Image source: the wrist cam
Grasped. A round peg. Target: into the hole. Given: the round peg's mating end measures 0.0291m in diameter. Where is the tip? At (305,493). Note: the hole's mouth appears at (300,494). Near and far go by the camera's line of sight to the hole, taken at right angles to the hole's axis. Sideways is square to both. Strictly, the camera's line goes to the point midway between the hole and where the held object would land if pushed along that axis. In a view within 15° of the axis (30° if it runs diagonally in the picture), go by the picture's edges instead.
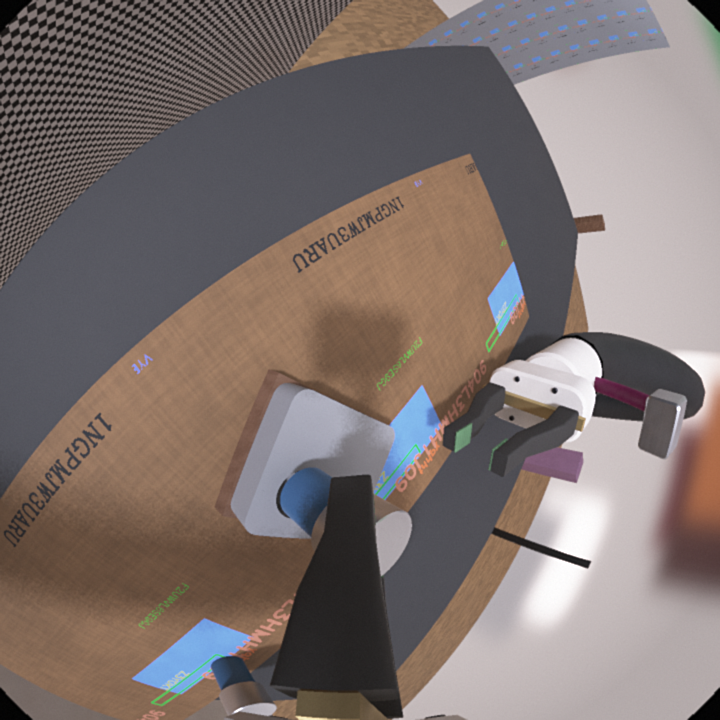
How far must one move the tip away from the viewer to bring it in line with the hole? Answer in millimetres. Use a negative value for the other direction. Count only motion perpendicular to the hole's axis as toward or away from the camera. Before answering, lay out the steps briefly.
Tip at (305,493), hole at (300,494)
Gap along the axis ≈ 8.5 mm
Pushed straight in, it lands at (296,486)
Its miss has a component of 8.9 px toward the viewer
Scale that way ≈ 1.4 px/mm
Offset = 8.9 / 1.4 = 6.4 mm
Answer: 6.4
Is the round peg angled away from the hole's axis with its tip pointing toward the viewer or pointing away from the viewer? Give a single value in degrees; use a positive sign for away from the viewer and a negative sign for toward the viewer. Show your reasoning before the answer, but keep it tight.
If it were straight, the round peg would be seen about 44° from end-on
It's seen about 46° from end-on
Its tail end leans 46 - 44 = 2° away from the viewer, so its tip points toward the viewer
Answer: -2
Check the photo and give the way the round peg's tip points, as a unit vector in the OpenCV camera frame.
[-0.68, -0.15, 0.71]
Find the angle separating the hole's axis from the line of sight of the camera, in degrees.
43
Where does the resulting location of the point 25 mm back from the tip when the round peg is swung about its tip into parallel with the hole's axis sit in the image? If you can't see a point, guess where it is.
(336,516)
